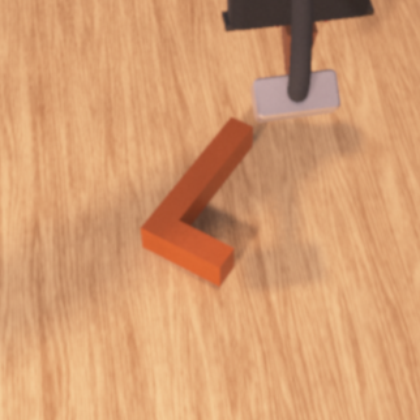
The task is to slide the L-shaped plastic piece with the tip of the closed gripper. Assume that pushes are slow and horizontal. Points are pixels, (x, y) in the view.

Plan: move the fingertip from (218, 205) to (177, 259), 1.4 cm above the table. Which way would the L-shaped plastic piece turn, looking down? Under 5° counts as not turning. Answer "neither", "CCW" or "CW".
CW
